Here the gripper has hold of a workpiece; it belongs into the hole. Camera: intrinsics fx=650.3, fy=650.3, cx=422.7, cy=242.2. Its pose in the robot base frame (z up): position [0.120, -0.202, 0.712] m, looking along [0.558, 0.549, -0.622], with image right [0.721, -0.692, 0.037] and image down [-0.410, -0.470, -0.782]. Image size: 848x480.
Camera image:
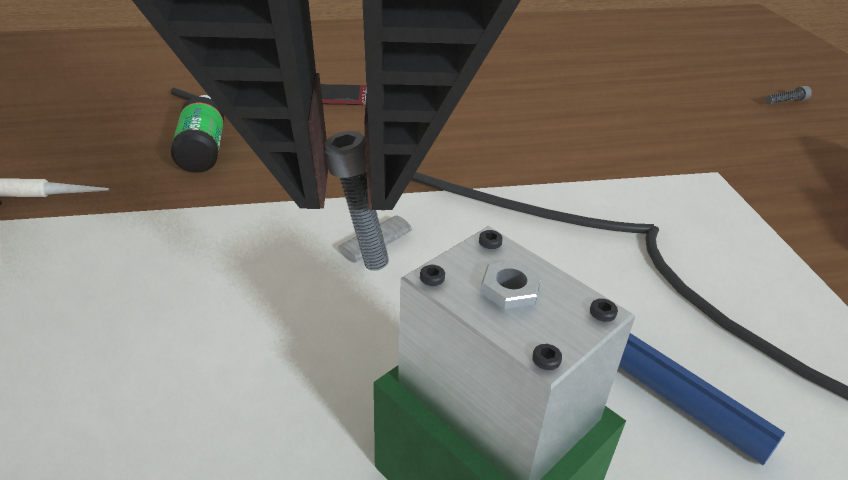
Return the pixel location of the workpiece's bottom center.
(377, 263)
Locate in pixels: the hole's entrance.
(511, 278)
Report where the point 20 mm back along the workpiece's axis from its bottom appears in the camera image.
(358, 194)
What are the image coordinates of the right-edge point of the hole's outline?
(527, 279)
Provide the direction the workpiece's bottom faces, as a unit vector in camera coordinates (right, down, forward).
[0.16, 0.77, 0.62]
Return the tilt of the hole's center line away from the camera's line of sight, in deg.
49.2°
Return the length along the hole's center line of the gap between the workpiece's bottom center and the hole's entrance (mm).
2.2 mm
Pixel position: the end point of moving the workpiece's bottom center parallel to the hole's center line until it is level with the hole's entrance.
(377, 269)
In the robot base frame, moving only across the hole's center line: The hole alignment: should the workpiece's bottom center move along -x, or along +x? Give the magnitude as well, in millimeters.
+x, 21.9 mm
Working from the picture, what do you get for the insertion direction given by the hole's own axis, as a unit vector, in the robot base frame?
[0.00, 0.00, -1.00]
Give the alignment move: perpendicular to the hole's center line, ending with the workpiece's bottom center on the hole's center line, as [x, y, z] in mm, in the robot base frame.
[21.9, -23.5, 0.0]
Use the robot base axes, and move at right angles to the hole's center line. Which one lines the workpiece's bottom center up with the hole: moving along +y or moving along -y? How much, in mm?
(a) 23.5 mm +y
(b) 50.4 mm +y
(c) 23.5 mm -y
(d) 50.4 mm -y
c
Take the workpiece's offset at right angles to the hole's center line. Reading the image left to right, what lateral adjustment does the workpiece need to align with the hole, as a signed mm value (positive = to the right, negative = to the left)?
+32.1 mm
